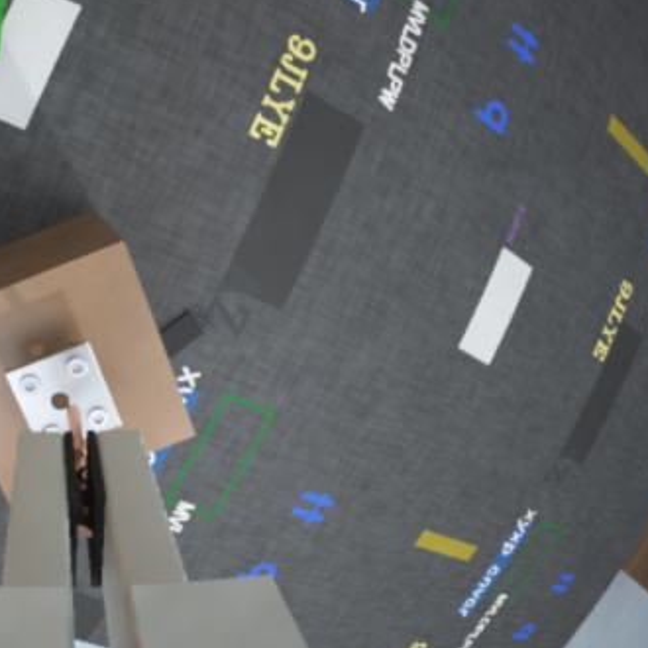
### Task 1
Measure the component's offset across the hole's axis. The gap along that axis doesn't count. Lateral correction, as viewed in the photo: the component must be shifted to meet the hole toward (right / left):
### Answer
Left
